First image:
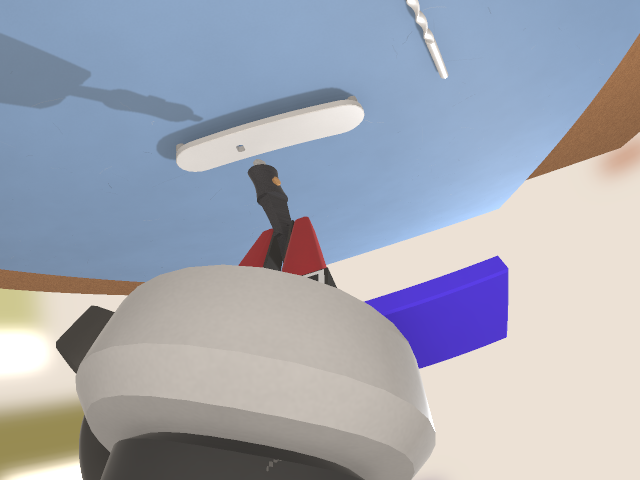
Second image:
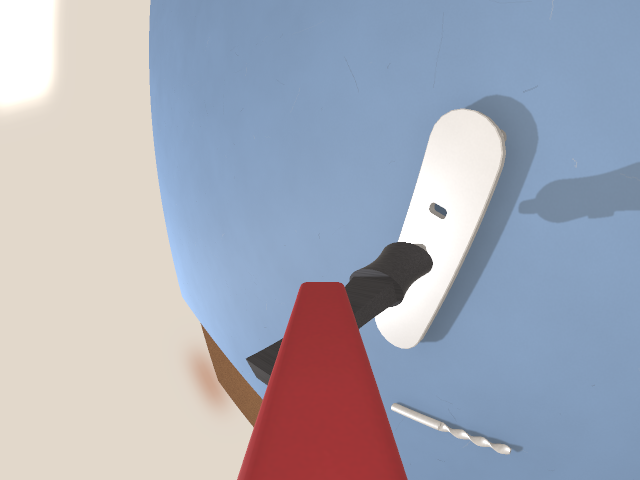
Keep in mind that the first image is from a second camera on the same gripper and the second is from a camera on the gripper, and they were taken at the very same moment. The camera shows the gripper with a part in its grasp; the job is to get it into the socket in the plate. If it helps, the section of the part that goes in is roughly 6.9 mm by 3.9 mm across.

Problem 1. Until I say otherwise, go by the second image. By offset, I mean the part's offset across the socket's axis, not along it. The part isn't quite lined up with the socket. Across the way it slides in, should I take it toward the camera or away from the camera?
toward
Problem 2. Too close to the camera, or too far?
Too far.
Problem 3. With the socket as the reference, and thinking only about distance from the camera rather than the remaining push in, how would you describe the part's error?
Further from the camera than the target
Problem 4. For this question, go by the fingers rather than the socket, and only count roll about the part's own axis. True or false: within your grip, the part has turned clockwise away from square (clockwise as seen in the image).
False
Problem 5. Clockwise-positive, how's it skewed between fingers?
-18°
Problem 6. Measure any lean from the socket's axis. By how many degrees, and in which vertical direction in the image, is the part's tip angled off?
11° up
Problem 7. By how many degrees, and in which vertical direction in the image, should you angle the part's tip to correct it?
11° down
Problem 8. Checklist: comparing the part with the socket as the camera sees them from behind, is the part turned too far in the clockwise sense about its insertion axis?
No
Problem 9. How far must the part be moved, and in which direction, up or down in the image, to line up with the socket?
8.7 mm up
